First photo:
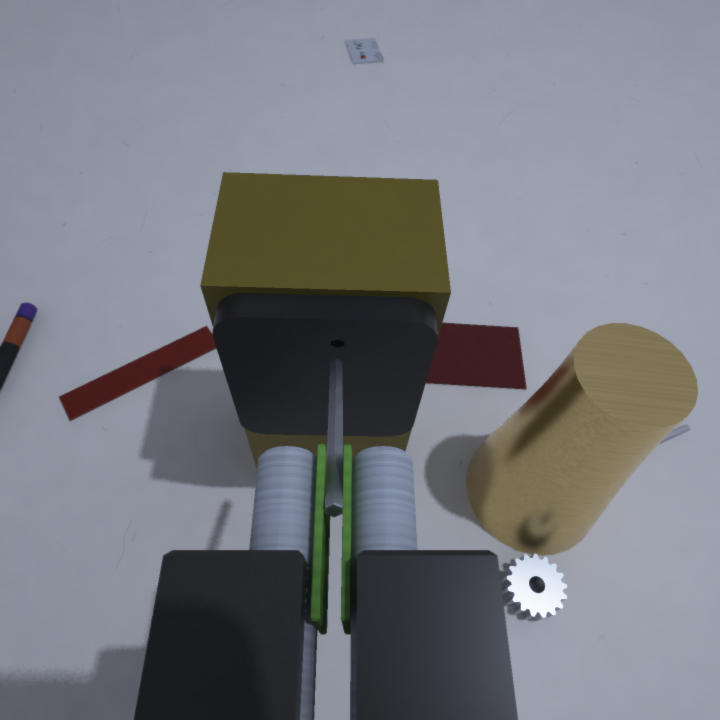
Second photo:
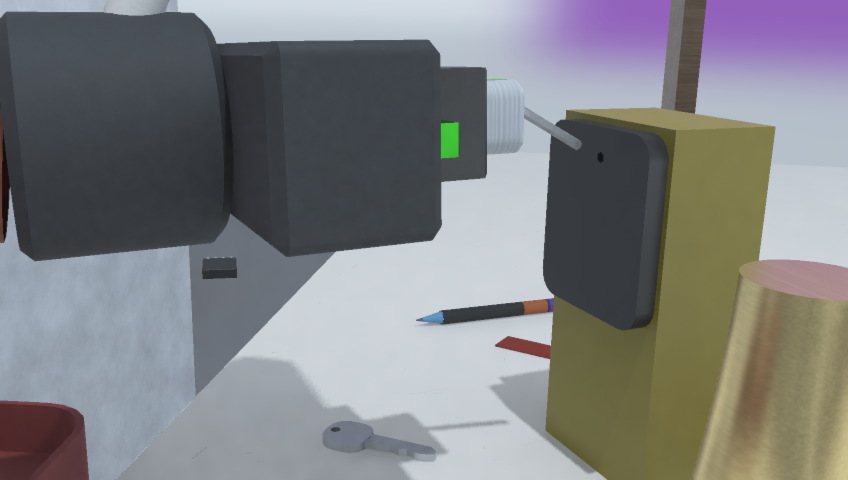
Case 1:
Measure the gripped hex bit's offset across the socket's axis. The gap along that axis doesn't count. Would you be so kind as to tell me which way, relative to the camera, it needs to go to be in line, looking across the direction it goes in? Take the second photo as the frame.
Away from the camera
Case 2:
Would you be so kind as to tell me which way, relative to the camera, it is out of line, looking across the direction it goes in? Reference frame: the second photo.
Toward the camera
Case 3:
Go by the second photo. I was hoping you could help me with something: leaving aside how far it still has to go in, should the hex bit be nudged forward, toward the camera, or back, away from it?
back
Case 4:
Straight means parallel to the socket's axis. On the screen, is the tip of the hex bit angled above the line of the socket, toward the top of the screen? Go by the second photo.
No
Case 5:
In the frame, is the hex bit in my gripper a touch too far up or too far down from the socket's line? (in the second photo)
up
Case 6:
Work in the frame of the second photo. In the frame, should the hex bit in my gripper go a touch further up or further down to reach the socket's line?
down
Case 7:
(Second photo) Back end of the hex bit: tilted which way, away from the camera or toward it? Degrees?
Toward the camera, 6°
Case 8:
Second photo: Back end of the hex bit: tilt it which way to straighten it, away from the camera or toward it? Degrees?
Away from the camera, 6°
